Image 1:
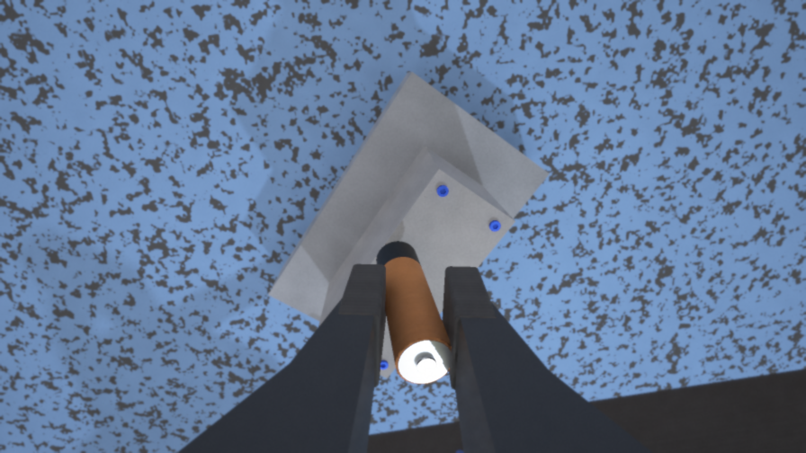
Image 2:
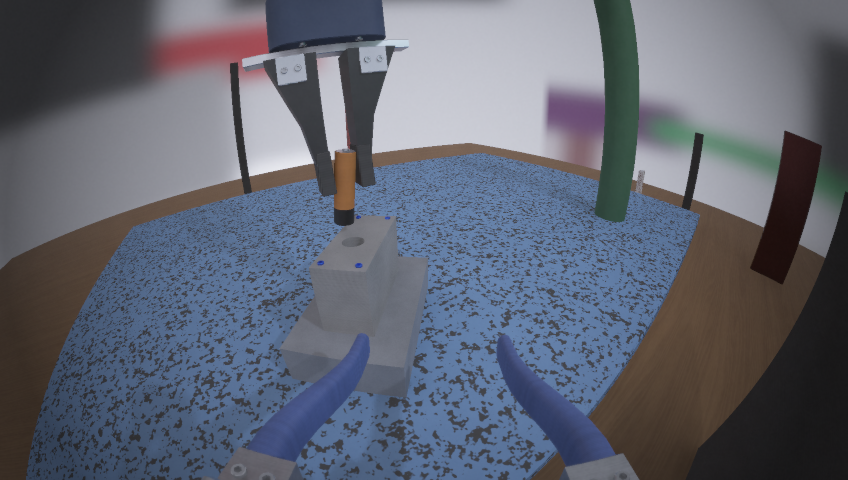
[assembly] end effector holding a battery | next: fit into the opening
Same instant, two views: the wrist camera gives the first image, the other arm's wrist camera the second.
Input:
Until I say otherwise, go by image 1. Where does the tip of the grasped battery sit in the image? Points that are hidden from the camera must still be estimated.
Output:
(396, 258)

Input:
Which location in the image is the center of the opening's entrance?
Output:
(397, 293)

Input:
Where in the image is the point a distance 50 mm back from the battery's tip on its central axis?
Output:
(425, 362)

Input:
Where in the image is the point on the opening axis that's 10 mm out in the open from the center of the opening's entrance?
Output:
(398, 308)

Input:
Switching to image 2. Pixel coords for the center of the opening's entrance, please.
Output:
(353, 241)

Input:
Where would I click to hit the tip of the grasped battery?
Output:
(344, 222)

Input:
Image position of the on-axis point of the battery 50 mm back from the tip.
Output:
(345, 150)

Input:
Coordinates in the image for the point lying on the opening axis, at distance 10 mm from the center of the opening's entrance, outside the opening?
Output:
(351, 227)

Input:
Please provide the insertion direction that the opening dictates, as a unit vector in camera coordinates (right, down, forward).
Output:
[0.01, 0.90, 0.43]

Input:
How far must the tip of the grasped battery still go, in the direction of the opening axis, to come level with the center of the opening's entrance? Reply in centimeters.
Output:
0.8 cm

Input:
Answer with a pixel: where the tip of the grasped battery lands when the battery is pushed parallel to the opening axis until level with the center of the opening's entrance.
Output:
(345, 232)

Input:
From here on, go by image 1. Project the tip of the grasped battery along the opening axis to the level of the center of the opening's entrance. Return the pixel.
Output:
(395, 249)

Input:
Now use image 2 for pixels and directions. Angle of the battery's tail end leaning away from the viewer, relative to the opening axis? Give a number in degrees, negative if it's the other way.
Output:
-3

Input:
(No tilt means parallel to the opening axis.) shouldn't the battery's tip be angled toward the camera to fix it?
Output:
yes

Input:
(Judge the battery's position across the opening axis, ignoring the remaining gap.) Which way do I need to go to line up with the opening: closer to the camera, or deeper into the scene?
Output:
Closer to the camera.

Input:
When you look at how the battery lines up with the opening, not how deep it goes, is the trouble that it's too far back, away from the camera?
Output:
Yes

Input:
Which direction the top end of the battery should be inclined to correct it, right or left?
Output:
It should be inclined to the left.

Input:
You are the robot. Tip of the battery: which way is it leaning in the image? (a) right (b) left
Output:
b

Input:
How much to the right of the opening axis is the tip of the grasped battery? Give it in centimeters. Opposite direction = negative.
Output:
-0.5

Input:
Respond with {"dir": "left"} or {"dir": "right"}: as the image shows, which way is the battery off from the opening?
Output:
{"dir": "left"}

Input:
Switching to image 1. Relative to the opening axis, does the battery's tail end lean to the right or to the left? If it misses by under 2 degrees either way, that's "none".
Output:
Right

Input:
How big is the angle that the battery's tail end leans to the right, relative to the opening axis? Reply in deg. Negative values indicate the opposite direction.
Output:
5

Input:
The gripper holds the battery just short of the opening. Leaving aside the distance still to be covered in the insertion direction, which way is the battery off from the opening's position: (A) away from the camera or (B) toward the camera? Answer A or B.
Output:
B

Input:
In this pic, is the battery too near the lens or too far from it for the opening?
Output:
Too near
